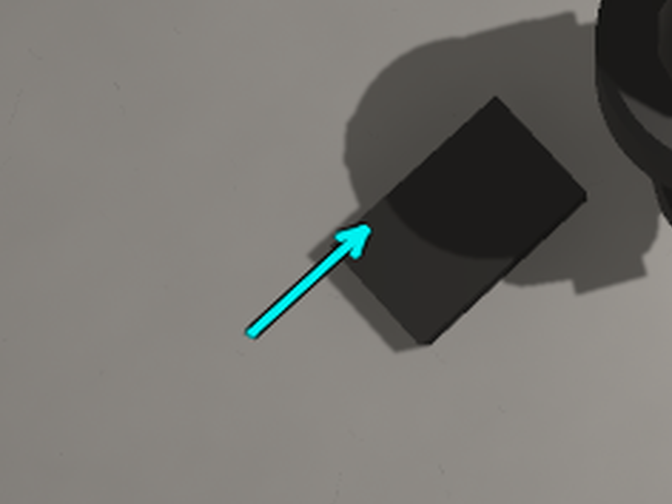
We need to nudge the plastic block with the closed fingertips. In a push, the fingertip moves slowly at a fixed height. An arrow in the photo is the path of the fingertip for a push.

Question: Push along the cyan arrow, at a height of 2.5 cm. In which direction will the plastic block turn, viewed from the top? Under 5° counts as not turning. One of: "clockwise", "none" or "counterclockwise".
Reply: clockwise
